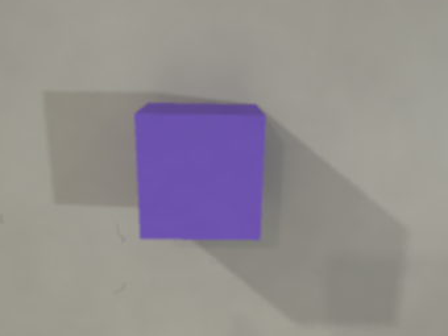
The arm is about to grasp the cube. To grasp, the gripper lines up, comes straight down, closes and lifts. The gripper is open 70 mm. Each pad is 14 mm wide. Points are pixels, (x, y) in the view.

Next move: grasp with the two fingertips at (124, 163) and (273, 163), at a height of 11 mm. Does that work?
Yes.
